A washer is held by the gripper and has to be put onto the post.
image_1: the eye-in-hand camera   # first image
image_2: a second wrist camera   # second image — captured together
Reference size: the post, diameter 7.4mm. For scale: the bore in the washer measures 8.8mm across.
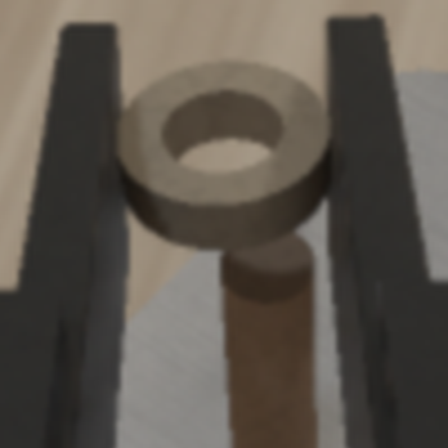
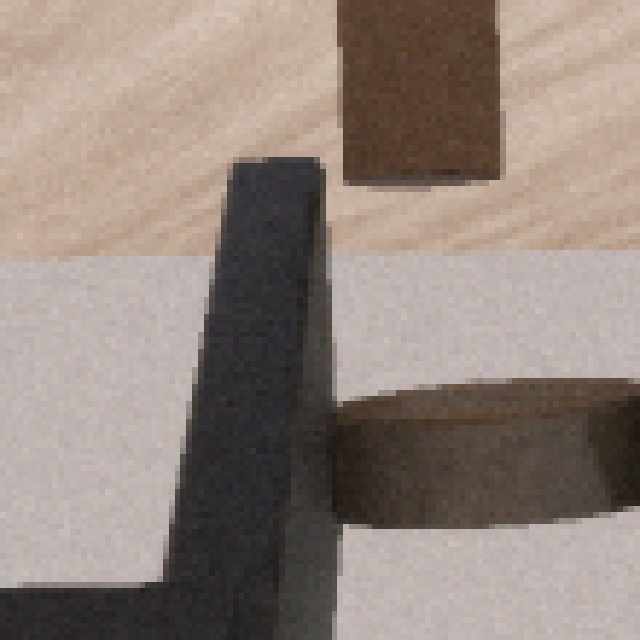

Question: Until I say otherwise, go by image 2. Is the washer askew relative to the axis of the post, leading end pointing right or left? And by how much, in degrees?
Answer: Left, 2 degrees
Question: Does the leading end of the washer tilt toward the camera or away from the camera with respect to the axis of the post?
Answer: Toward
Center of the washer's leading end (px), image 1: [227, 180]
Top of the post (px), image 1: [267, 264]
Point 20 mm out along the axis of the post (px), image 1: [261, 98]
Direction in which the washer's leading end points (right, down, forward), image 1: [0.10, 0.73, 0.68]
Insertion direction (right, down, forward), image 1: [0.07, 0.61, 0.79]
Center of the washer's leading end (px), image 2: [491, 397]
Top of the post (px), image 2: [423, 179]
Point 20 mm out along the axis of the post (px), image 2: [439, 613]
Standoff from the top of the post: 10.2 mm
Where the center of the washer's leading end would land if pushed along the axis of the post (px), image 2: [483, 177]
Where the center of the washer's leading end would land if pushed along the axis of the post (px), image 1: [231, 260]
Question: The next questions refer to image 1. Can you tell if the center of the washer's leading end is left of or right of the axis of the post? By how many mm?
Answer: Left, 2.7 mm
